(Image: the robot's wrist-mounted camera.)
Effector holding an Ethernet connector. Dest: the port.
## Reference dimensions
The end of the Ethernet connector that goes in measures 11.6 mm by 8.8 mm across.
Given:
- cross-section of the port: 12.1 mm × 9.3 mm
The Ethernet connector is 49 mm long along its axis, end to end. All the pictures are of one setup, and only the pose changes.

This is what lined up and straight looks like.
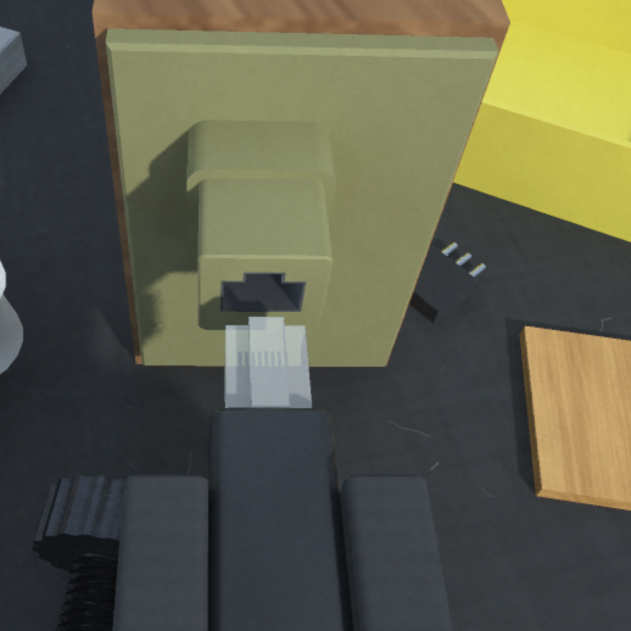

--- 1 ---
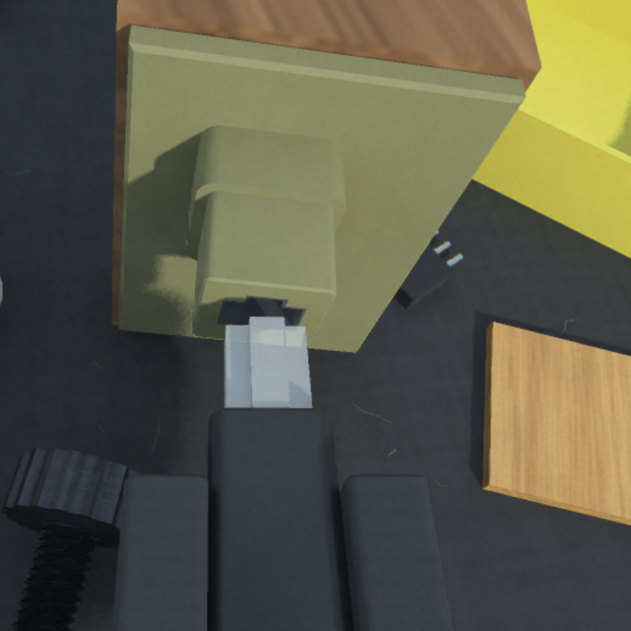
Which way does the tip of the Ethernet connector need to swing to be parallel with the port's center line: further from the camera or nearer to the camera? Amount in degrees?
7° nearer
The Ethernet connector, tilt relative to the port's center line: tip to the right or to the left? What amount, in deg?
3° left
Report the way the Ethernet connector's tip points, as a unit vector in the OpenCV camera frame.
[-0.02, -0.78, 0.62]
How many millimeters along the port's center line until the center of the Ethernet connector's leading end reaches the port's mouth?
5.1 mm

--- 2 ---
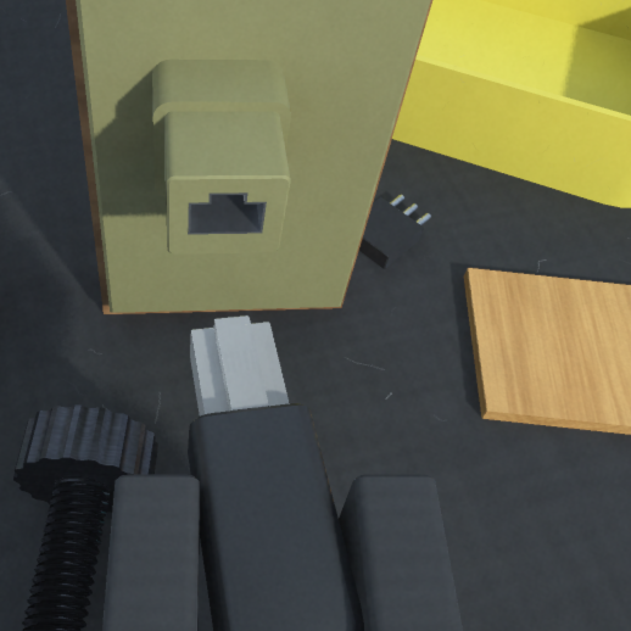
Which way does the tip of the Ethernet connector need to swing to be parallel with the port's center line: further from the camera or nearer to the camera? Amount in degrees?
1° further
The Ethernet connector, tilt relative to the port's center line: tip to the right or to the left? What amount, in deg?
5° left
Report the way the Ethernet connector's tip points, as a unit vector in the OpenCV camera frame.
[-0.17, -0.78, 0.60]
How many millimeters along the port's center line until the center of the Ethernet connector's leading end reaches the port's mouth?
24.3 mm

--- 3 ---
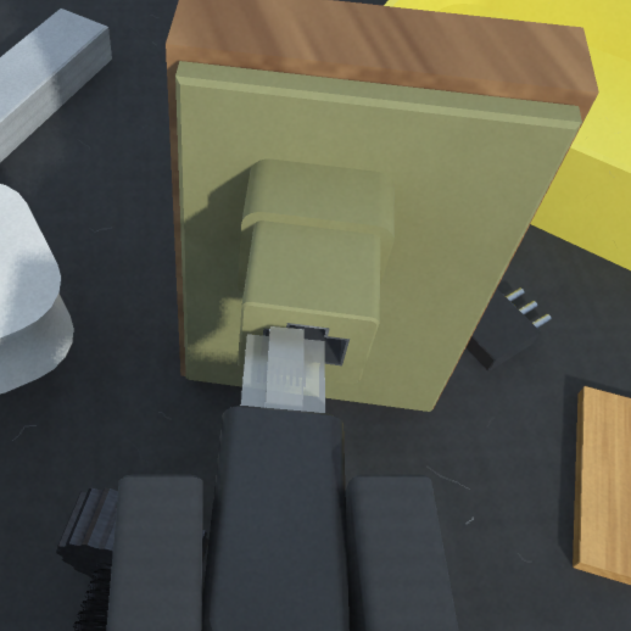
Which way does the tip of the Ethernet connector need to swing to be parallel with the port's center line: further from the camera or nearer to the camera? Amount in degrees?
8° nearer
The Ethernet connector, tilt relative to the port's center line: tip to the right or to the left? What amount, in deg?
3° left
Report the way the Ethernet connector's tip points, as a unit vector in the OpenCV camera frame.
[0.07, -0.70, 0.71]
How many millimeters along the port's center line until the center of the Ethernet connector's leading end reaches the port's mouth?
1.0 mm

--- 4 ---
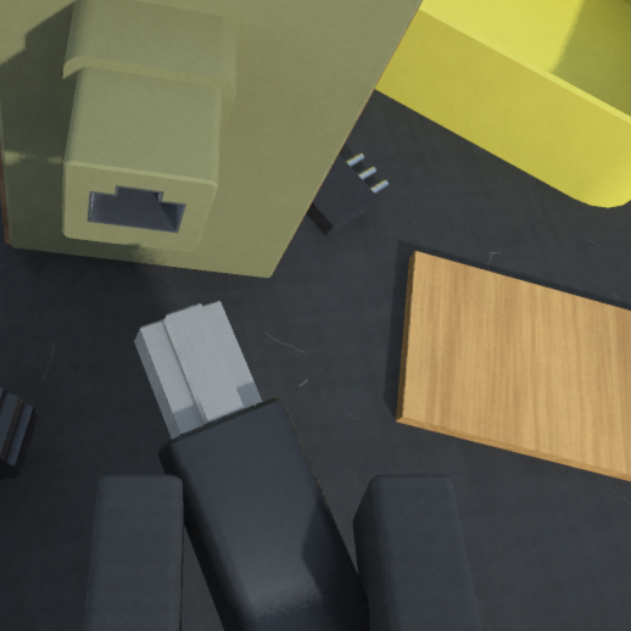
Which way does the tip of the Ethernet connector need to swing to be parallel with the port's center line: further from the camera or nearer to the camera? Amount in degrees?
10° further
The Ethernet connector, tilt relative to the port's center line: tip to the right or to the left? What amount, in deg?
25° left
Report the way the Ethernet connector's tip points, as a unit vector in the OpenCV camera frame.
[-0.38, -0.89, 0.23]
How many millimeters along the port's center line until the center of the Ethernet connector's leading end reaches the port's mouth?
13.5 mm

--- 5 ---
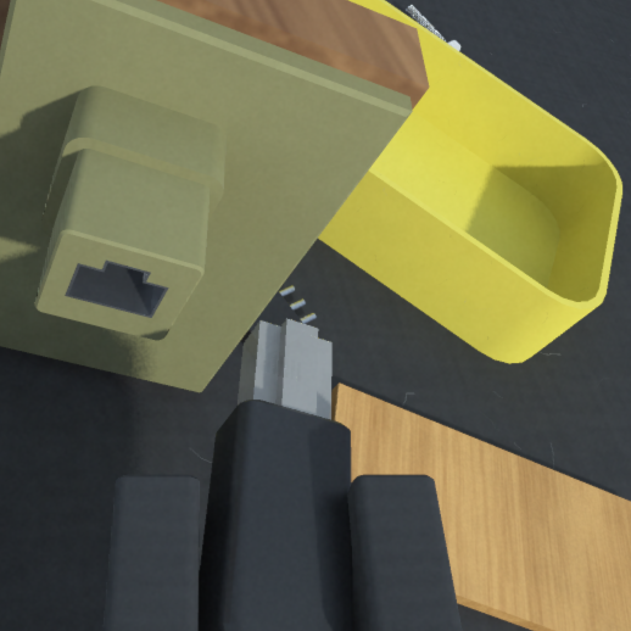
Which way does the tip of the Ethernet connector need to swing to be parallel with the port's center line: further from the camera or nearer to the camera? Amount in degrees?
1° nearer
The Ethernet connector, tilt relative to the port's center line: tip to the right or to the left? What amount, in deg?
4° right
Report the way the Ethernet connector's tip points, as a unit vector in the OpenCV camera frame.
[0.09, -0.75, 0.65]
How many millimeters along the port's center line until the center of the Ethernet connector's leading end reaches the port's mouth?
0.5 mm

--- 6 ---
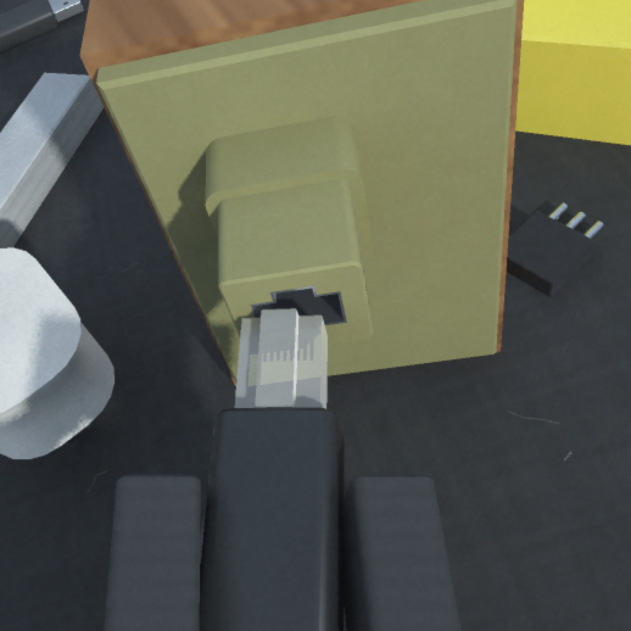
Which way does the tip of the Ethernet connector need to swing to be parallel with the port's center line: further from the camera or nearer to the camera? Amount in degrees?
6° further
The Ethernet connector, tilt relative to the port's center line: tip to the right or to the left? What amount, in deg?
6° right
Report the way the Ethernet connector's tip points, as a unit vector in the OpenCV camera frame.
[0.07, -0.85, 0.53]
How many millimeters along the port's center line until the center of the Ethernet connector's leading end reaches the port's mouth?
1.1 mm
